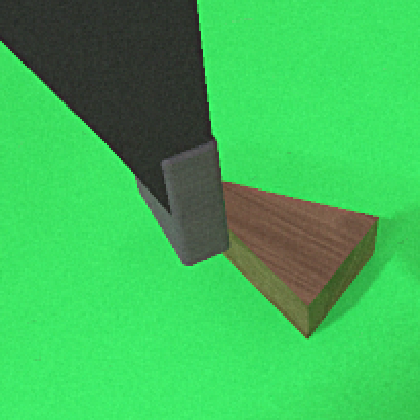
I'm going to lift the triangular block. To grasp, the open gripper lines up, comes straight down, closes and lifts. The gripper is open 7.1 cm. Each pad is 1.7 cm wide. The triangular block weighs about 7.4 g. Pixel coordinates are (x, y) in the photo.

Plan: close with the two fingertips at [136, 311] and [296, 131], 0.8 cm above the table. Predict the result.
It's held firmly, and lifts cleanly.
